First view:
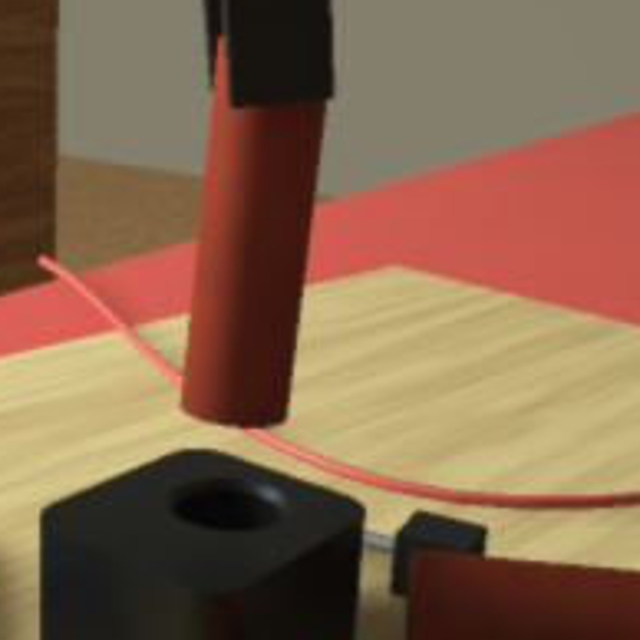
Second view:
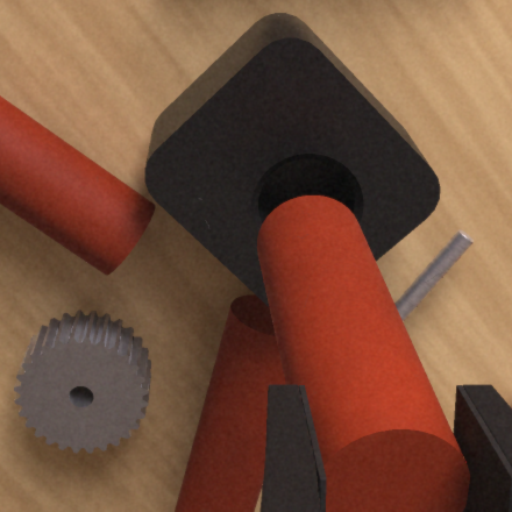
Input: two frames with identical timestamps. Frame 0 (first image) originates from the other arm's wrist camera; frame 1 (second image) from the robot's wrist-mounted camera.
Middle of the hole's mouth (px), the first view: [229, 503]
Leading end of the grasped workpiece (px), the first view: [233, 411]
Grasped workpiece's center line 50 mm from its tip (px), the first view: [258, 193]
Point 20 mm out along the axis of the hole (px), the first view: [233, 423]
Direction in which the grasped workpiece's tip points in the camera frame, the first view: [-0.10, 0.97, 0.21]
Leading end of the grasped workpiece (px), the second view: [309, 242]
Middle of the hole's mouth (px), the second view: [307, 207]
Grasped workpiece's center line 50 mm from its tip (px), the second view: [350, 368]
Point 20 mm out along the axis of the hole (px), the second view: [315, 238]
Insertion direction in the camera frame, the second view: [0.00, -0.35, 0.94]
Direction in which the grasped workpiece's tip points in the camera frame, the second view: [-0.05, -0.41, 0.91]
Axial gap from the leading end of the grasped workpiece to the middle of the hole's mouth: 24 mm
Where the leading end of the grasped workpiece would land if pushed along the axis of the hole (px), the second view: [299, 205]
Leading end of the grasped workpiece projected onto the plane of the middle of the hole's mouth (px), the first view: [228, 507]
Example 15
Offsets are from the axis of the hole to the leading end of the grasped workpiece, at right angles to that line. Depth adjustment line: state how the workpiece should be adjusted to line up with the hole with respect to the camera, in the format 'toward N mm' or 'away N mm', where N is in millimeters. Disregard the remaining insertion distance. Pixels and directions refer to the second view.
away 1 mm
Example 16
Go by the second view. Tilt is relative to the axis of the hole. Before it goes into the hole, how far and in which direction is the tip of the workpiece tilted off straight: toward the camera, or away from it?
5° toward the camera
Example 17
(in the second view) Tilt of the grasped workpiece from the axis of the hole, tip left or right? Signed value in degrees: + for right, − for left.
-2
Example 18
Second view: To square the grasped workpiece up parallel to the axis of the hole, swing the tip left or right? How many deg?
Right, 2°
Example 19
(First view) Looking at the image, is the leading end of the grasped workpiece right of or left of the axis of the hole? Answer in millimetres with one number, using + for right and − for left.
0
